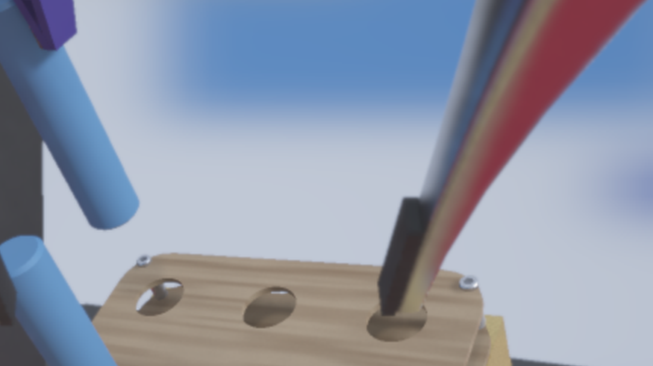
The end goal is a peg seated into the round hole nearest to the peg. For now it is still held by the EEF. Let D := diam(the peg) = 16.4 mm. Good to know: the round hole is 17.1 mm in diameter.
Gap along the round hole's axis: 35.2 mm
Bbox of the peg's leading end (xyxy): [93, 198, 137, 230]
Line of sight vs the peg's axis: 57°
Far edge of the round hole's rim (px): (151, 282)
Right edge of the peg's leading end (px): (136, 203)
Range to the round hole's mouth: 29.1 cm
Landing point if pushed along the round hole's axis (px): (158, 297)
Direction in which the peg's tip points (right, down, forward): [0.33, 0.69, 0.65]
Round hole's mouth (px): (158, 296)
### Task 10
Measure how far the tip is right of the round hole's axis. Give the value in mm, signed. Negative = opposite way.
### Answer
-0.3
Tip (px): (115, 214)
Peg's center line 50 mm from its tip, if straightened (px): (40, 68)
